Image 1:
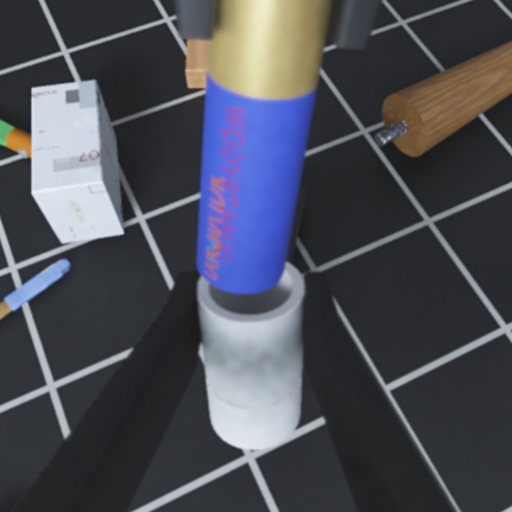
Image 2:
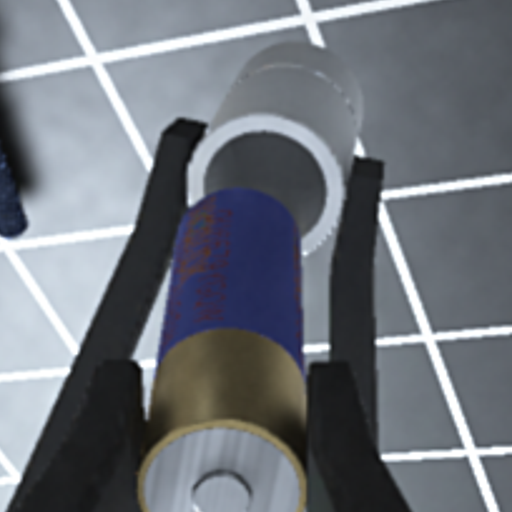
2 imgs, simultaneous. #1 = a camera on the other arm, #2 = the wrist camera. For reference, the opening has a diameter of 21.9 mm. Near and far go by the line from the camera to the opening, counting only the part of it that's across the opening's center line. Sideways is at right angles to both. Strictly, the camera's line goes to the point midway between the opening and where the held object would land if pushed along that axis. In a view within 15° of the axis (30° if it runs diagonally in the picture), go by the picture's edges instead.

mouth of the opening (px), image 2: (264, 190)
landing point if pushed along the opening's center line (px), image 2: (248, 218)
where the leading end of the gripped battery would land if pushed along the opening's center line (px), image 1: (242, 300)
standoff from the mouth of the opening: 11.8 mm
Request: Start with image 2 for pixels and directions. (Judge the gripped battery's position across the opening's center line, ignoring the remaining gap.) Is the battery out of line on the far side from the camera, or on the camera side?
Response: On the far side from the camera, 6.0 mm.
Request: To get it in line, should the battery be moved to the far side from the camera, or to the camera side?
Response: To the camera side, 6.0 mm.
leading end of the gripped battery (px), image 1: (240, 264)
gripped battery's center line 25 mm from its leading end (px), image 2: (234, 315)
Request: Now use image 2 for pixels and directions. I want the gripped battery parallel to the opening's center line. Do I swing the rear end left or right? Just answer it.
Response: left
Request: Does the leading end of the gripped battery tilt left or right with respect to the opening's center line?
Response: left
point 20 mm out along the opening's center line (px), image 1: (248, 222)
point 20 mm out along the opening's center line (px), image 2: (248, 233)
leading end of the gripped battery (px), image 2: (238, 243)
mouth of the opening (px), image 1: (250, 285)
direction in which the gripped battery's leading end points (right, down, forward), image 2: [0.00, -0.50, 0.87]
